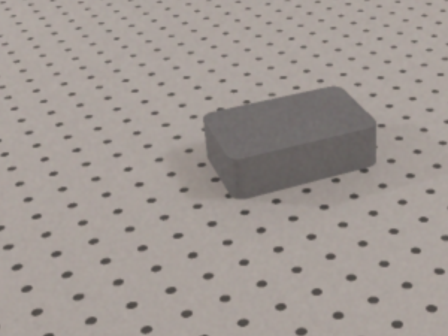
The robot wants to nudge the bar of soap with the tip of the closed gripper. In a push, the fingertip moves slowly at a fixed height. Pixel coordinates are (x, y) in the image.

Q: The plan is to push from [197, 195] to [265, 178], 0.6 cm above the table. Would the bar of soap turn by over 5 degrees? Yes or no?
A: Yes
